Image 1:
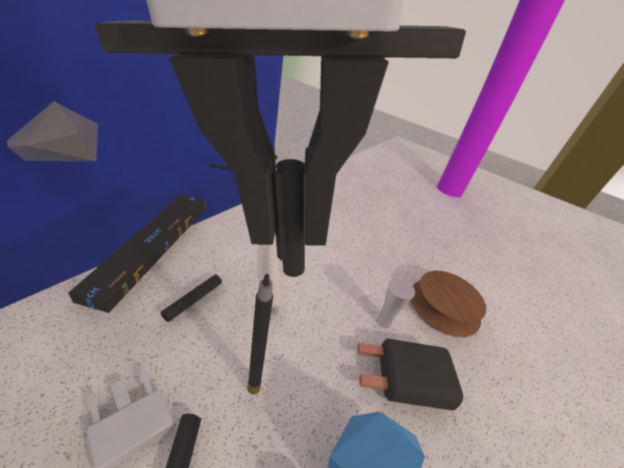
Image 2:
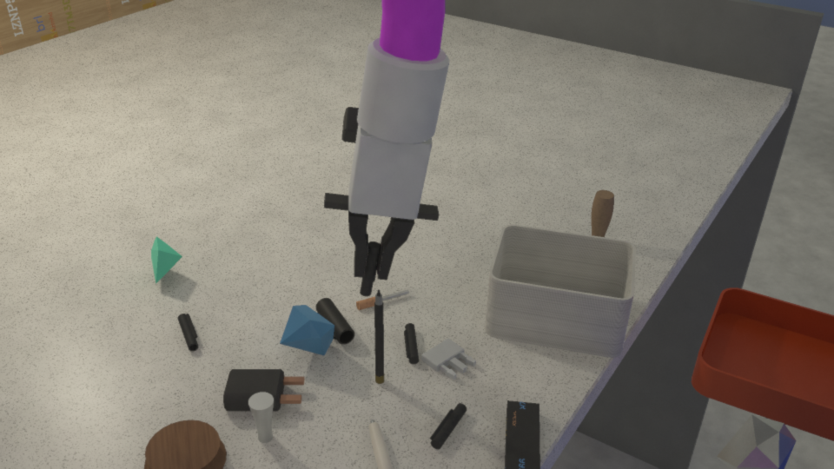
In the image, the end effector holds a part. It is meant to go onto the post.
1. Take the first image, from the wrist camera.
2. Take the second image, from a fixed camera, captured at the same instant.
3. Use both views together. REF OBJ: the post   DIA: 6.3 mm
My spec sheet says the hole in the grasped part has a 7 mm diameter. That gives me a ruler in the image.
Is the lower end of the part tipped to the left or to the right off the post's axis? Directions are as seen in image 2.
left
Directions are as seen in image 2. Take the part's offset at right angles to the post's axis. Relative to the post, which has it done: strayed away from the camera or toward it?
toward
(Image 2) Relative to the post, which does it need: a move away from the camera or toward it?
away
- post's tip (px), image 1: (266, 275)
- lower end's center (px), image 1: (293, 269)
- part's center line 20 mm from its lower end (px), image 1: (292, 232)
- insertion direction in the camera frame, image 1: [-0.17, 0.78, 0.61]
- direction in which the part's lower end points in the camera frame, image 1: [-0.01, 0.79, 0.61]
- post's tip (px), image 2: (378, 290)
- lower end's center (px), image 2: (365, 293)
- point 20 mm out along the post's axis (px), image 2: (378, 270)
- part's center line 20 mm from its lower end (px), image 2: (369, 273)
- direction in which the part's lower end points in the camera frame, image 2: [-0.17, 0.83, 0.53]
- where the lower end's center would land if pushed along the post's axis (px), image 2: (365, 294)
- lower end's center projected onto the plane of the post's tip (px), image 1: (293, 271)
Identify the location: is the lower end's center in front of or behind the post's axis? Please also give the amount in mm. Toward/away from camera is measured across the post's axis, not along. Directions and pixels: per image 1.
4.6 mm behind
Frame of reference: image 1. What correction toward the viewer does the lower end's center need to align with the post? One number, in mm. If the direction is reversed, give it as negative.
4.6
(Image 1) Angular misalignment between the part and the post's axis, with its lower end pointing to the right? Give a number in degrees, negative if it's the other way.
9
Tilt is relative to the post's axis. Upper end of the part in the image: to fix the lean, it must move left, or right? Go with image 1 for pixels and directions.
right
